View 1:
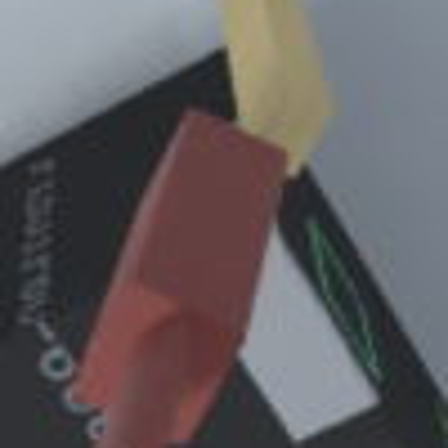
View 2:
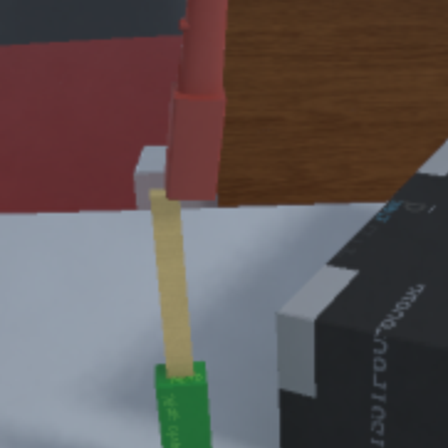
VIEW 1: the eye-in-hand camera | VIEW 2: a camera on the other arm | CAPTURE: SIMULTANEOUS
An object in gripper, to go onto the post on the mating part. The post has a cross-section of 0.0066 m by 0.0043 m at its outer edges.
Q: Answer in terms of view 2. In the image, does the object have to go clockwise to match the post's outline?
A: Yes.
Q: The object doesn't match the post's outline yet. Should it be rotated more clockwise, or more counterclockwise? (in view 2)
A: It should be rotated more clockwise.
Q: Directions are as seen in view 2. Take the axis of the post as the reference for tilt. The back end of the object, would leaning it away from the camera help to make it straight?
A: Yes
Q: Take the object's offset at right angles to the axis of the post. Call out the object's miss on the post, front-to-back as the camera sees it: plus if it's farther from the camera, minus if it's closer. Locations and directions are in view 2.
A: -4.0 mm
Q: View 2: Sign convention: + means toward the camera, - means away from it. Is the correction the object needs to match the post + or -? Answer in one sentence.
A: The correction is -.
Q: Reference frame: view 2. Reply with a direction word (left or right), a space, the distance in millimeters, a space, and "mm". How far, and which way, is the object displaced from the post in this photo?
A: right 5.6 mm
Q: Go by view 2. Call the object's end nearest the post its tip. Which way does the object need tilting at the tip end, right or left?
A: Right
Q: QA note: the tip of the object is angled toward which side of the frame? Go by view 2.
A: Left
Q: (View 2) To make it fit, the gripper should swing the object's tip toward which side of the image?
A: Right
